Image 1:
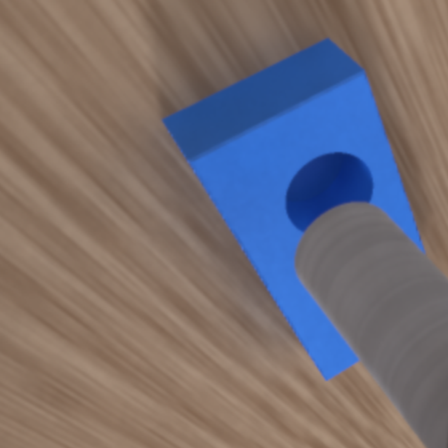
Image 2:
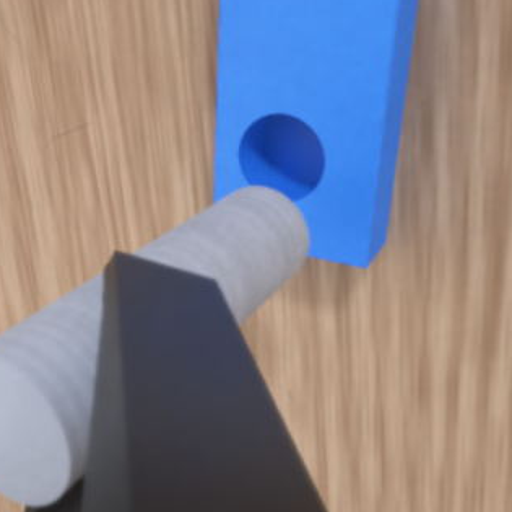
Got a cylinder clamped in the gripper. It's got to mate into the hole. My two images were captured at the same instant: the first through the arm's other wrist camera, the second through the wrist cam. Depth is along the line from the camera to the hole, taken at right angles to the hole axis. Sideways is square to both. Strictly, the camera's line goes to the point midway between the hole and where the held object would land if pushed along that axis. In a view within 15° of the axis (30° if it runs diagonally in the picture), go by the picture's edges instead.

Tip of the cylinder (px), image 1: (345, 249)
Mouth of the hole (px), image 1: (330, 195)
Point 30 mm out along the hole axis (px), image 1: (394, 270)
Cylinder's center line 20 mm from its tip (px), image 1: (398, 312)
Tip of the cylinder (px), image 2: (260, 235)
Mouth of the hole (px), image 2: (280, 158)
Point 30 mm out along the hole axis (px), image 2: (224, 197)
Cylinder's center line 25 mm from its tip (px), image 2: (202, 279)
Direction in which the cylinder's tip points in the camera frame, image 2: [0.55, -0.33, 0.77]
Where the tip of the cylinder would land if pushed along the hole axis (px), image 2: (305, 196)
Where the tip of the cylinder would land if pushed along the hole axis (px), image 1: (290, 182)

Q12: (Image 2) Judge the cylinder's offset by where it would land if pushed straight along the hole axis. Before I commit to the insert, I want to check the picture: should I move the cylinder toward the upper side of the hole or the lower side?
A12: Move it toward the upper side in the picture.

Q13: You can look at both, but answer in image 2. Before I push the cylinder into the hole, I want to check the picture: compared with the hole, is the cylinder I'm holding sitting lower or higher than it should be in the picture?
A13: lower

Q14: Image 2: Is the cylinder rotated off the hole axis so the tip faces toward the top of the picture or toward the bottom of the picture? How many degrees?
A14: 1° down

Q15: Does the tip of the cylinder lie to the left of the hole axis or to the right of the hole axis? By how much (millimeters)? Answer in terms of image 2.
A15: 6.8 mm right

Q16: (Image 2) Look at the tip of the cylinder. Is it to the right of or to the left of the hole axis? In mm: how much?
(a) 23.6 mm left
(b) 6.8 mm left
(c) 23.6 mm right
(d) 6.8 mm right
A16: d

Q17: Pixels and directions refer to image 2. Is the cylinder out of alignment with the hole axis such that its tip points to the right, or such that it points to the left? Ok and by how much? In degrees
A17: 1° right

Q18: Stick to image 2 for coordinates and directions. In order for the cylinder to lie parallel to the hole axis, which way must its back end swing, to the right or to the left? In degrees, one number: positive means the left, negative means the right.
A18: -1

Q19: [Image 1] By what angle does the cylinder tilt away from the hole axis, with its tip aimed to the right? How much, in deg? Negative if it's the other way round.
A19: -1

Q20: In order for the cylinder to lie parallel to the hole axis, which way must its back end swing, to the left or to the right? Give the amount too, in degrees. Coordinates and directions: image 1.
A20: 1° left

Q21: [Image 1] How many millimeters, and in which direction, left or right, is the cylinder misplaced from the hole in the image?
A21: 4.8 mm, left

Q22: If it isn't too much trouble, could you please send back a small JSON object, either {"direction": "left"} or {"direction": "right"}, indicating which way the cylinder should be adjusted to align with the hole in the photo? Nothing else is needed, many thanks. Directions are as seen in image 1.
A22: {"direction": "right"}
